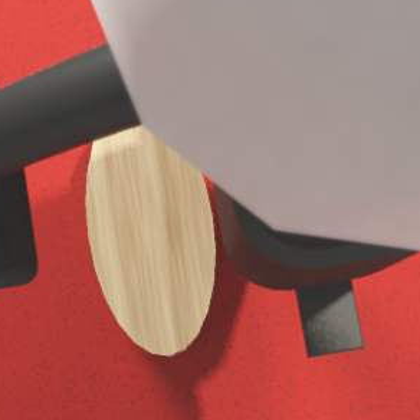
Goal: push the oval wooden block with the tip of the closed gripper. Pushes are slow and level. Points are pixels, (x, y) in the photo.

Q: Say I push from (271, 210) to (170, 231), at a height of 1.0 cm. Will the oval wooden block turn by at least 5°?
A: No.

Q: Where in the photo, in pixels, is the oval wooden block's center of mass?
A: (152, 233)

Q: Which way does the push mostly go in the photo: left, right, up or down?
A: left
